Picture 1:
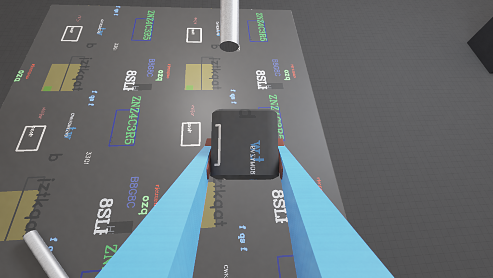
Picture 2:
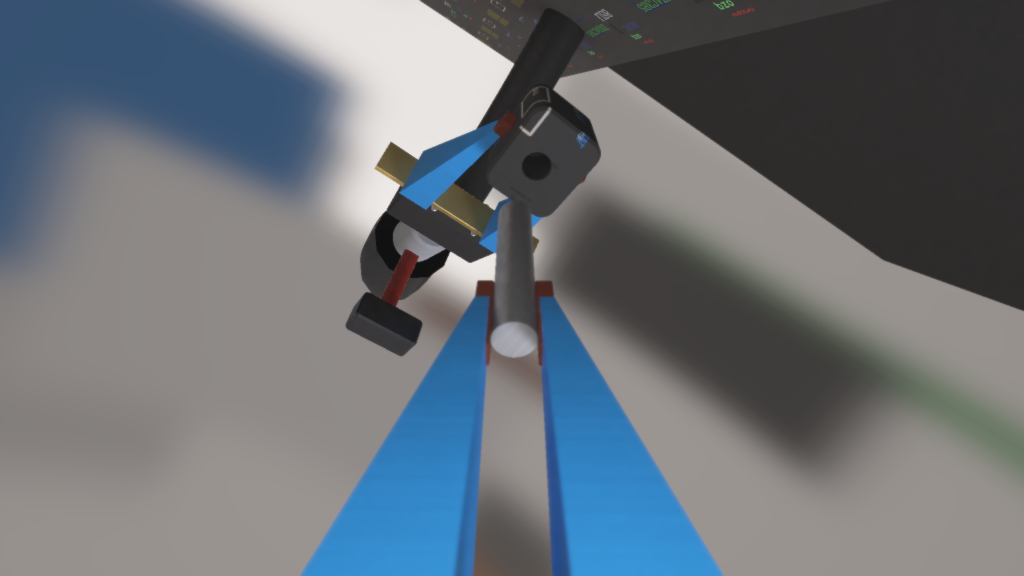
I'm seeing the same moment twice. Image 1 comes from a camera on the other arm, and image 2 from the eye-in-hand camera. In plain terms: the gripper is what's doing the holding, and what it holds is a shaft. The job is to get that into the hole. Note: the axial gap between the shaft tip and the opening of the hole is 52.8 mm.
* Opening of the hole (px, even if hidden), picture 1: (240, 118)
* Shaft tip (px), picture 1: (229, 46)
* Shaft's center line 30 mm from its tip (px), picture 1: (229, 10)
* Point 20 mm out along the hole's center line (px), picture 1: (241, 92)
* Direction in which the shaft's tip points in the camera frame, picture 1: [0.00, 0.98, -0.21]
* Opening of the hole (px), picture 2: (536, 166)
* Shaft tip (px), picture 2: (515, 215)
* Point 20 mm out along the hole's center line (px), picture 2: (537, 183)
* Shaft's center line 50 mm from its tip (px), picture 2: (514, 284)
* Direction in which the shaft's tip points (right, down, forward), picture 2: [0.01, -0.59, 0.81]
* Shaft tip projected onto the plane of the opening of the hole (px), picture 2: (515, 166)
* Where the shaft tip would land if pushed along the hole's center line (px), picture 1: (228, 116)
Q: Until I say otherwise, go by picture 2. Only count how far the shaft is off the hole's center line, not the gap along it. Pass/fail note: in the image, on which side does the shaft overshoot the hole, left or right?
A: Left
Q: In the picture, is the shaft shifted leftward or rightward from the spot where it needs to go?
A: It's shifted leftward.
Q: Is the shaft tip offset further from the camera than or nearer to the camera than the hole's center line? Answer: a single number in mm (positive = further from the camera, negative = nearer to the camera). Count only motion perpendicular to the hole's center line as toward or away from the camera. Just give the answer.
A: -1
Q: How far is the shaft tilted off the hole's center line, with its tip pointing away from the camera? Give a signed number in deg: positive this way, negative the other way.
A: 0.1
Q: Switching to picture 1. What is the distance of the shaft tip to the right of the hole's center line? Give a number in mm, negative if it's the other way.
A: -9
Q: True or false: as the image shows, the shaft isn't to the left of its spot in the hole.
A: False
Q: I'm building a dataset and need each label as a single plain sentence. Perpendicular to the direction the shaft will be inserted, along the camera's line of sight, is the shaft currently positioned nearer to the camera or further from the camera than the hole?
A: It is positioned nearer to the camera.
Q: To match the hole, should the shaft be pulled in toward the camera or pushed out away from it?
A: Pushed out
